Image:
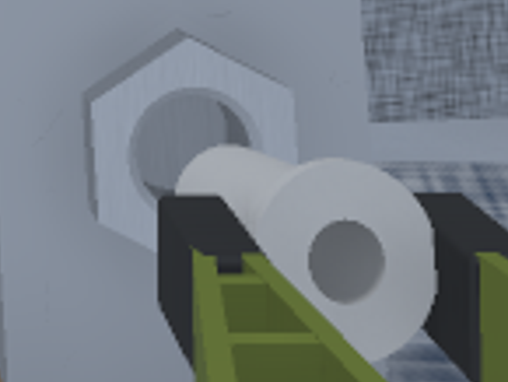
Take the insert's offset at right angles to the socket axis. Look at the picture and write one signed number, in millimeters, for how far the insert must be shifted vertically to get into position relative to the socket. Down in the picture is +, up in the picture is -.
+2.2 mm
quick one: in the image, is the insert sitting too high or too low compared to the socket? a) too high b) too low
a
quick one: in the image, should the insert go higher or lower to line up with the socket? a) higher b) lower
b
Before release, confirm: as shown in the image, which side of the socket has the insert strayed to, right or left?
Left
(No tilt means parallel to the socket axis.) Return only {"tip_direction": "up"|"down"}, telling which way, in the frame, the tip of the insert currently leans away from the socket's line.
{"tip_direction": "down"}
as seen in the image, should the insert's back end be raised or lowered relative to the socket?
it should be lowered.
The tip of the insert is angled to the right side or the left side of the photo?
It is angled to the left side.
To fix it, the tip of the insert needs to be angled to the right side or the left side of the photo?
It needs to be angled to the right side.
